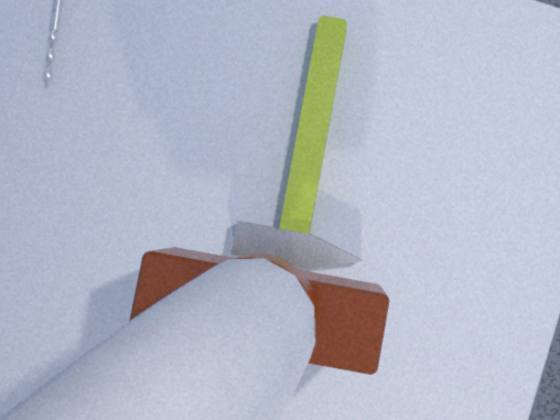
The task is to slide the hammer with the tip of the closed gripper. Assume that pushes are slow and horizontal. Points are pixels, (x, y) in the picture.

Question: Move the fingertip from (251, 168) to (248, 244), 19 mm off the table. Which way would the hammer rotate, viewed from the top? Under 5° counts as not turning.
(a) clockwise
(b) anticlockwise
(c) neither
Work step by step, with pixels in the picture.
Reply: In the picture, it goes mostly down.
The center of mass is at (289, 233).
The push's line passes left of the center of mass.
Pushing down, left of the center of mass, turns it counterclockwise.
Answer: b
